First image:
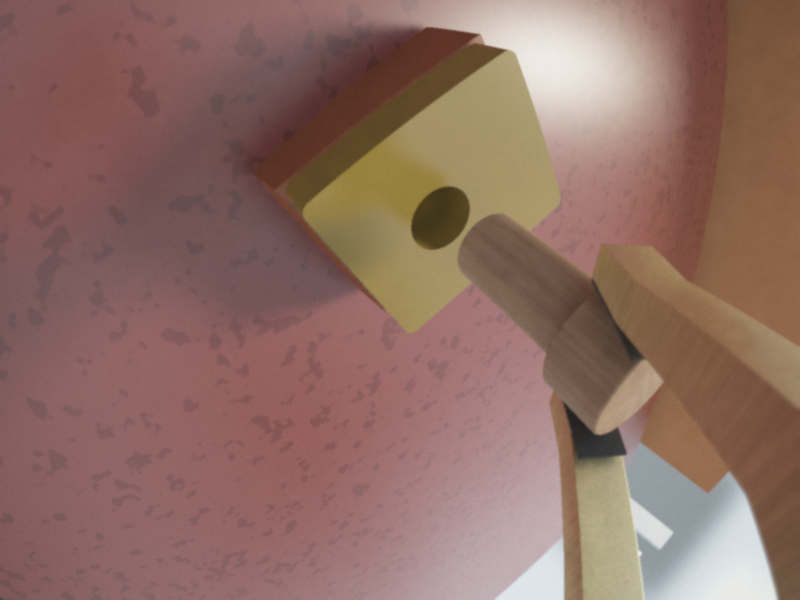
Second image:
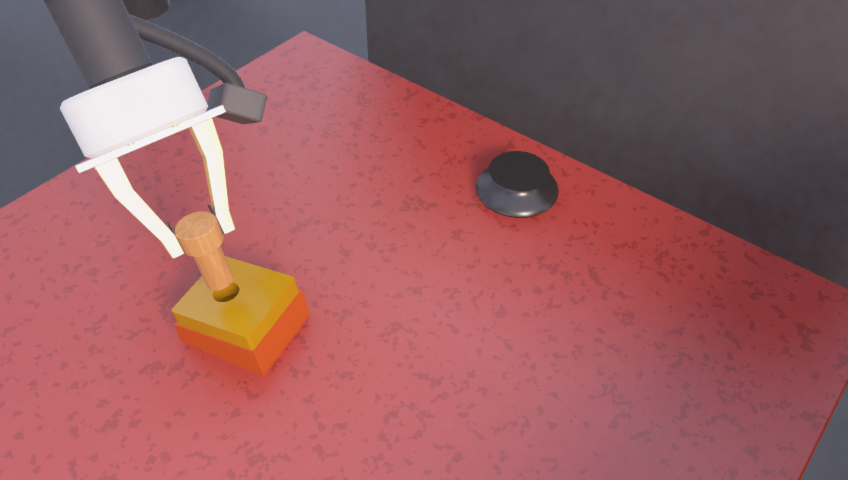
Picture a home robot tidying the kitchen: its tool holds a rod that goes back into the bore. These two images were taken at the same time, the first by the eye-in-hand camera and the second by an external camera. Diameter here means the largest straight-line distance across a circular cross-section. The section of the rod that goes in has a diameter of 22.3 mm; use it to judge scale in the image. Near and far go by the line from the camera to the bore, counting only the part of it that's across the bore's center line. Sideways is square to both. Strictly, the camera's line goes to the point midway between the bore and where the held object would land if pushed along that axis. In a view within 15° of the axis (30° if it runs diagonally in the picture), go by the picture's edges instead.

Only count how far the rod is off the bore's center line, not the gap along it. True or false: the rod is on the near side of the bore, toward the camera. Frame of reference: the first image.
False
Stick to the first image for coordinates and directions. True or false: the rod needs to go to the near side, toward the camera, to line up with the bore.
True
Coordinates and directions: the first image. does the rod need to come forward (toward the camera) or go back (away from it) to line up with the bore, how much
forward, 4 mm
